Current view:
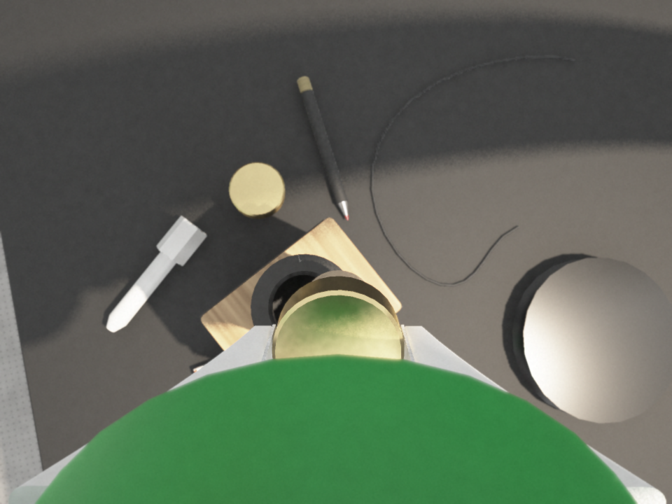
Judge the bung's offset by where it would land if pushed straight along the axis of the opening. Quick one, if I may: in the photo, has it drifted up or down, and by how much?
Up, 1.5 mm
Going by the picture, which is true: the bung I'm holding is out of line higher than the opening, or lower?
higher
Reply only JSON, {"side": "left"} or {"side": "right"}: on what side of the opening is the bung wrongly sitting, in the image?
{"side": "right"}
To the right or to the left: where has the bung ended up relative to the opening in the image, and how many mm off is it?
To the right, 11.5 mm
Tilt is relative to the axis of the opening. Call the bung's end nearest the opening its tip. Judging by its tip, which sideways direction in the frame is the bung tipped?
Right
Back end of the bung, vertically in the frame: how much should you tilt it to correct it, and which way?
21°, up
